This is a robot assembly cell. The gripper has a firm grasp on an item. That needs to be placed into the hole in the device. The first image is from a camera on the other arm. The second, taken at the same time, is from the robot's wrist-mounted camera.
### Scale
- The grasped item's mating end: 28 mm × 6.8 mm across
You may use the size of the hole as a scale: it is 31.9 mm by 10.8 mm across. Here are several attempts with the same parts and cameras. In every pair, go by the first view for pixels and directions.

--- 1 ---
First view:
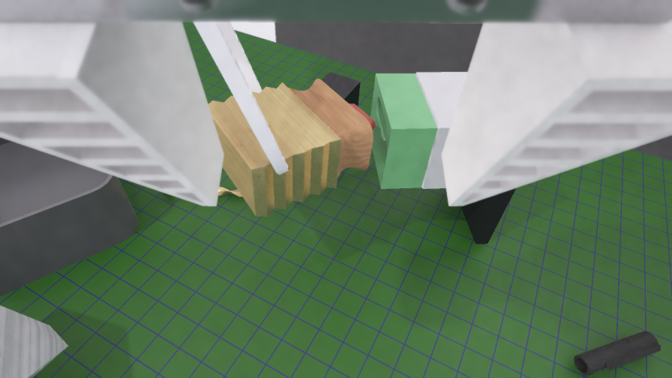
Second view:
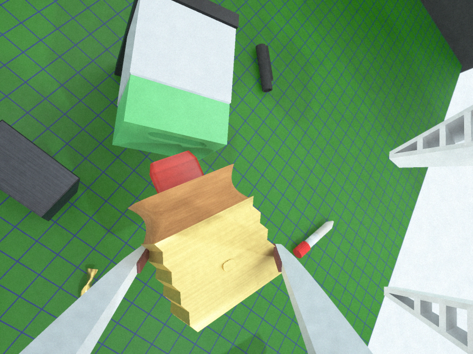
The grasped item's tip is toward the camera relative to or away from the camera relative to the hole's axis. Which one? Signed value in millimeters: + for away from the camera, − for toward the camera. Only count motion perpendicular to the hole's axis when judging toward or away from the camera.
2

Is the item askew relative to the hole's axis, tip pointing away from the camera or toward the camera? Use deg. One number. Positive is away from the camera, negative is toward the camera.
26

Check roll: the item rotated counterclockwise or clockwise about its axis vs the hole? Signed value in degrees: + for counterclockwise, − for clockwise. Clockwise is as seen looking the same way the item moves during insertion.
1

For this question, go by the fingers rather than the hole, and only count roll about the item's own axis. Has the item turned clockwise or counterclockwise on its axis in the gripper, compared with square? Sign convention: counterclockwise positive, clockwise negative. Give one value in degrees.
-29

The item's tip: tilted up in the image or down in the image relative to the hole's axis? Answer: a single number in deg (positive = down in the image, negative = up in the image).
-15
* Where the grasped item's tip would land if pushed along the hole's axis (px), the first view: [380, 115]

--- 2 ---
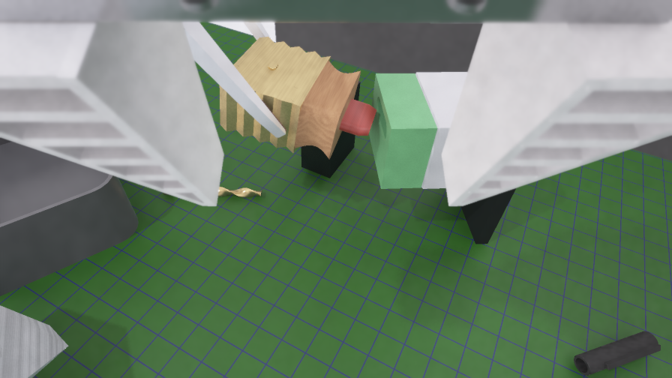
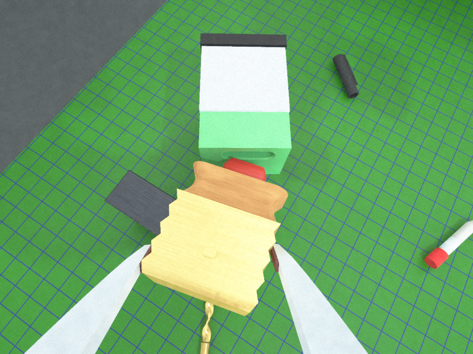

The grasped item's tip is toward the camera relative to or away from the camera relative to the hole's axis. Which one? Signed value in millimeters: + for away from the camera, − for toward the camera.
2

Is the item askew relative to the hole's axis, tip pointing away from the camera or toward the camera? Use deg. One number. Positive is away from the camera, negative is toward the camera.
-11

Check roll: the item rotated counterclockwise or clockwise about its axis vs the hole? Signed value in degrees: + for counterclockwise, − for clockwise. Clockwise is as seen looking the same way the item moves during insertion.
0

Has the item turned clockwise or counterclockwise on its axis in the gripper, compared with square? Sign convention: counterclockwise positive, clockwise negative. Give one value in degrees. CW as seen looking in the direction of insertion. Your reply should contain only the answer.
-2

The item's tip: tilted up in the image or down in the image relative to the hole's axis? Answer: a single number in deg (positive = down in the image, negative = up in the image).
19
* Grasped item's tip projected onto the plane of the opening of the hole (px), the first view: [380, 122]
